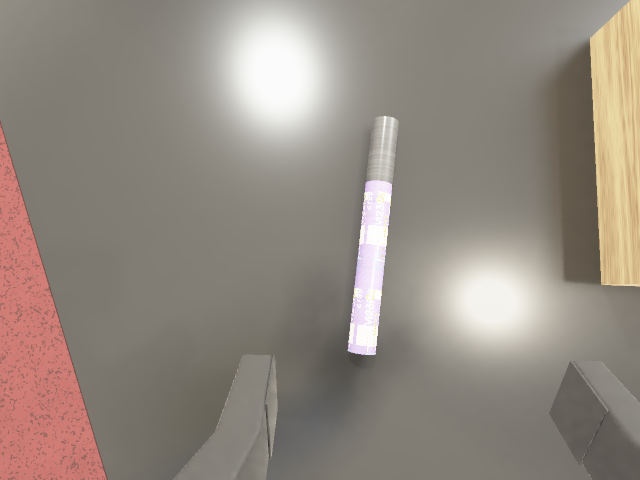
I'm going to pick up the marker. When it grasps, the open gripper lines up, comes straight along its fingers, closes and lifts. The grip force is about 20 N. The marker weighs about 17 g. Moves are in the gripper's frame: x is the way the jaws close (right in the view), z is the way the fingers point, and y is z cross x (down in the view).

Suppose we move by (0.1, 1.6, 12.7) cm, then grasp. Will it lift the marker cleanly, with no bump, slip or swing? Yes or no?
Yes
